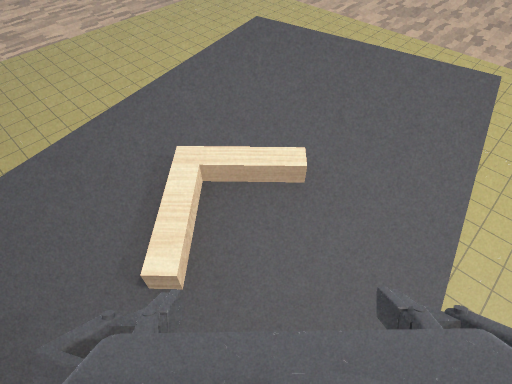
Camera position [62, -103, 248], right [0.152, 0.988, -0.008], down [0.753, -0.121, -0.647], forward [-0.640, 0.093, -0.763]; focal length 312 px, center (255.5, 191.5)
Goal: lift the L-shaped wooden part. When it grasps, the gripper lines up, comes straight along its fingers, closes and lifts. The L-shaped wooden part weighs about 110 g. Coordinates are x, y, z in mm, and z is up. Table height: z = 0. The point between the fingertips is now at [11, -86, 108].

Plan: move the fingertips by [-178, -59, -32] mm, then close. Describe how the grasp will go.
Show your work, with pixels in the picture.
Open fingertips: [121, 128] and [221, 127]
Their height above the table: 76 mm
Way in: clear.
Between the pads: nothing. They close 67 mm to the side of it.
Answer: The fingers miss it, and close on air.
